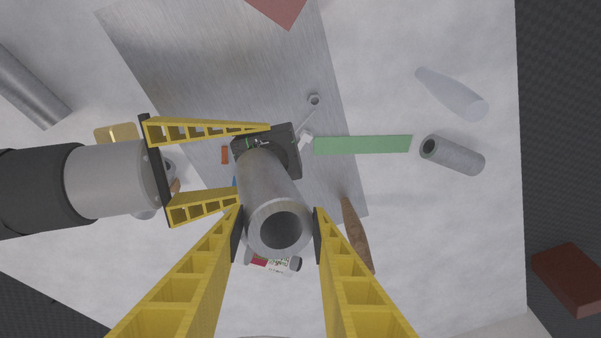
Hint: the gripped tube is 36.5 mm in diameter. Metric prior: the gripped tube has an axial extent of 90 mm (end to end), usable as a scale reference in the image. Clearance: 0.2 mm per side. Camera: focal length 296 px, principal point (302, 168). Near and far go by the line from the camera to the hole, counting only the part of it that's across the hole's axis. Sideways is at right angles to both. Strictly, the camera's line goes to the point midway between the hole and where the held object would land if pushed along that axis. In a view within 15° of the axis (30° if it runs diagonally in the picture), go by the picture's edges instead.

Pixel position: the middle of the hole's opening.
(266, 161)
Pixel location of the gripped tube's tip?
(258, 169)
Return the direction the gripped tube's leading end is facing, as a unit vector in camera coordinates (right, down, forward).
[-0.27, -0.34, 0.90]
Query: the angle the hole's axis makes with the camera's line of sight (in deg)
19.7°
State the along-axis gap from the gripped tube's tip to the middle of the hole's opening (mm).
13.0 mm
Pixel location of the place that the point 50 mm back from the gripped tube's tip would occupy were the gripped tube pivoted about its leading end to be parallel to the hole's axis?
(247, 197)
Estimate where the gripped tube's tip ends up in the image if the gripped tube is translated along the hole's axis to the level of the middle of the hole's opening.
(260, 164)
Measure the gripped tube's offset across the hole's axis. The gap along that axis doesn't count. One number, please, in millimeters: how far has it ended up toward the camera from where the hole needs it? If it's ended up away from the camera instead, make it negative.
-4.2 mm
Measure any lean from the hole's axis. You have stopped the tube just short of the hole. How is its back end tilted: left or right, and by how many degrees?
Right, 14.6°
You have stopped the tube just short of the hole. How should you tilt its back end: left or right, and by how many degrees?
Left, 14.6°
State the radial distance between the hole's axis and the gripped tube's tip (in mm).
5.8 mm
